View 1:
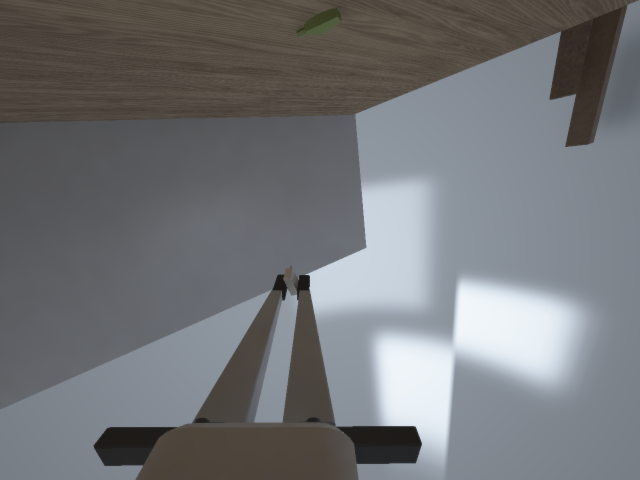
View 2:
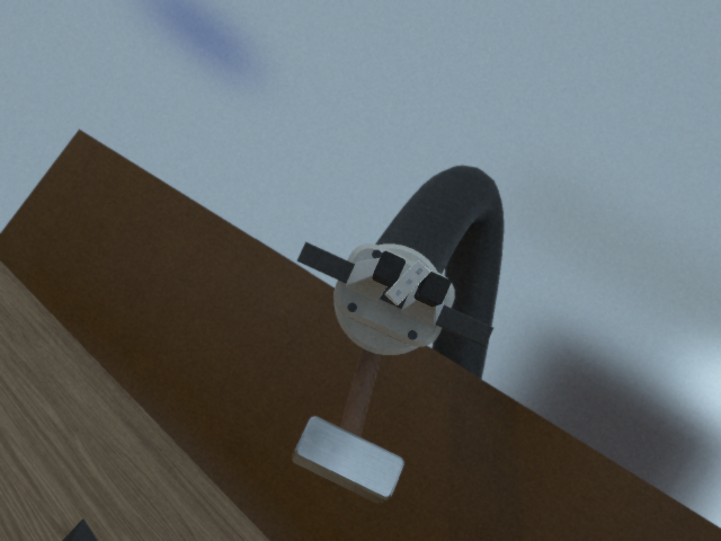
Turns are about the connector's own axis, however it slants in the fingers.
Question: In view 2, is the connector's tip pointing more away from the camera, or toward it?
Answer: toward
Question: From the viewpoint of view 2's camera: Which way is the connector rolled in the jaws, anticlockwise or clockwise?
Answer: clockwise
